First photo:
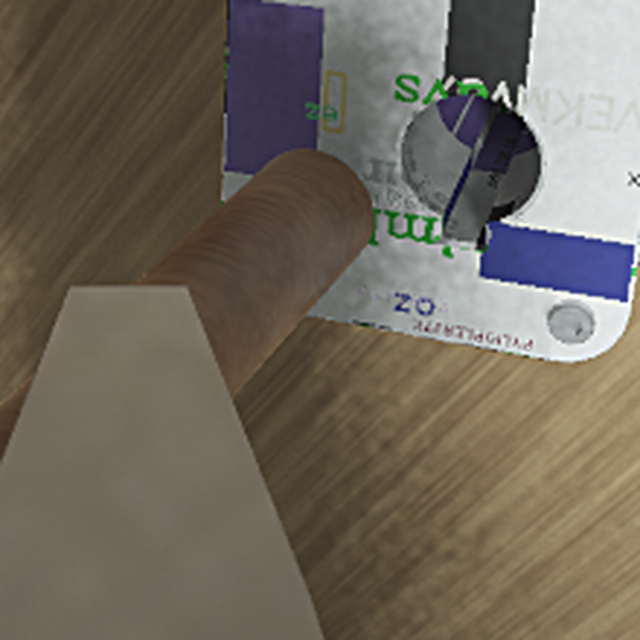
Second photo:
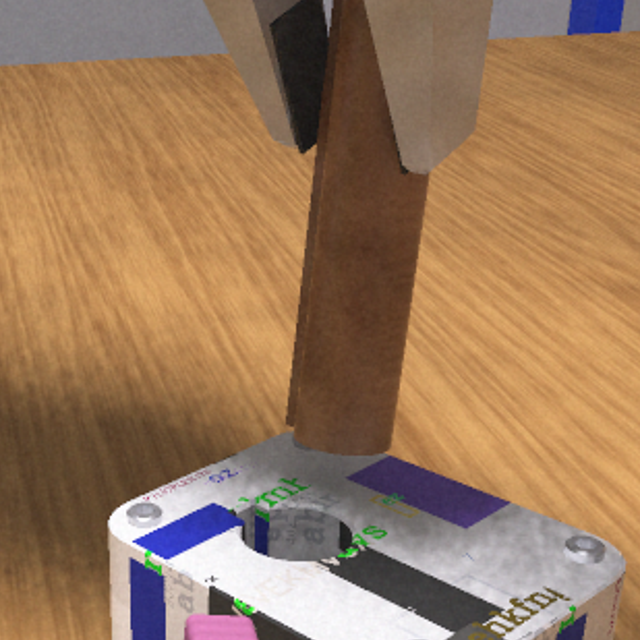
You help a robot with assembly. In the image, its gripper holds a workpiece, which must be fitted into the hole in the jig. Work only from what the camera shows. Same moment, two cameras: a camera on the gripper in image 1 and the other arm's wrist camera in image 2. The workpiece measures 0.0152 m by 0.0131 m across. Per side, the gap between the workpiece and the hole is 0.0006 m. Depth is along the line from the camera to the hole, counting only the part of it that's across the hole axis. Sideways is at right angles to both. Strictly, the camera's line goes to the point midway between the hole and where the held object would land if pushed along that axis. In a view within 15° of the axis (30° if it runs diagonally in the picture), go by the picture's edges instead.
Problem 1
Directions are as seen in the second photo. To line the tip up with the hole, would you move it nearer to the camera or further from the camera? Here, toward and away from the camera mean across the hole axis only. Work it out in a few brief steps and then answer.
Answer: The second photo: tip at (342, 439), hole at (296, 530)
The first photo: tip at (314, 208), hole at (469, 162)
Let g be the gap along the axis, d the offset away from the second photo's camera, and s the offset to the right in the second photo
s ≈ 5.3 mm
In the second photo it looks 12.6 mm out along the axis: 0.87 g + 0.49 d - 0.01 s = 12.6
In the first photo it looks -12.2 mm across the axis (right is positive): -0.56 d - 0.83 s = -12.2
Solving: g = 6.7 mm, d = 13.9 mm
=> nearer
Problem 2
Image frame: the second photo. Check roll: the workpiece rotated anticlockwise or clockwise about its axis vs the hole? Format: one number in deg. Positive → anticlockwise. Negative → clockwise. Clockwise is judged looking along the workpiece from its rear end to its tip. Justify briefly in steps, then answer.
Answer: Across its tip, its midline runs from (299, 424) to (387, 455)
Matched to the hole, that would run from (299, 424) to (387, 455)
So it's rolled about 0°
=> 0
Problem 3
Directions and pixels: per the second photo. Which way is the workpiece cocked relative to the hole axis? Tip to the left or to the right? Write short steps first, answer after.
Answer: Tip at (342, 439)
30 mm back along its center line: (370, 216)
If it were straight, that would be at (355, 223)
The difference has a component of 15.8 px to the right
At about 8.11 px/mm, that's 15.8 / 8.11 = 1.9 mm
Its rear end leans asin(1.9 / 30) = 4° that way, so its tip points to the left
=> left
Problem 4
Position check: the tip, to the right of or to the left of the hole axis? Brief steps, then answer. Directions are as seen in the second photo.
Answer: Tip at (342, 439), hole at (296, 530)
Gap along the axis ≈ 6.6 mm
Pushed straight in, it lands at (339, 482)
Its miss has a component of 40.3 px to the right
Scale that way ≈ 7.65 px/mm
Offset = 40.3 / 7.65 = 5.3 mm
=> right
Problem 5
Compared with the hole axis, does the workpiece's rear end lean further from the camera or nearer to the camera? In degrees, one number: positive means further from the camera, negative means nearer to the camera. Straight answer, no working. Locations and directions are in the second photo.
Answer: 8
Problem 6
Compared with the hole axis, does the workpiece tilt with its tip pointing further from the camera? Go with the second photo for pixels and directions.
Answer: no
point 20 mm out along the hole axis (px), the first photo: (431, 244)
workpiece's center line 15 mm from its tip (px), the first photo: (251, 271)
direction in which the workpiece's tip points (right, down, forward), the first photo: [0.49, -0.37, 0.79]
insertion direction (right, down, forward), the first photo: [0.36, -0.36, 0.86]
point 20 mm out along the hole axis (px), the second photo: (302, 388)
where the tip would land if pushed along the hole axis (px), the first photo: (330, 183)
